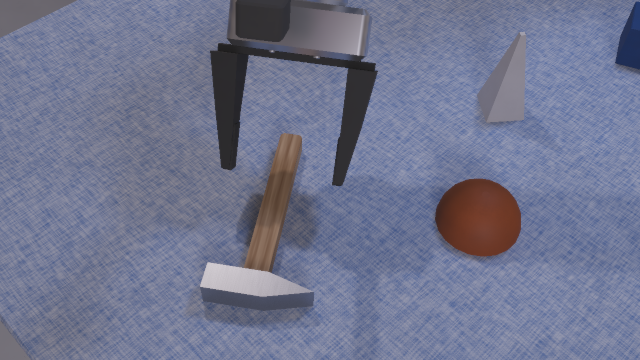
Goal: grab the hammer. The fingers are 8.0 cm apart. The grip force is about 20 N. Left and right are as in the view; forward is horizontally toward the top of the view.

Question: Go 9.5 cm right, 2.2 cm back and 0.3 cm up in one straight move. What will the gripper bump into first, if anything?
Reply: Nothing
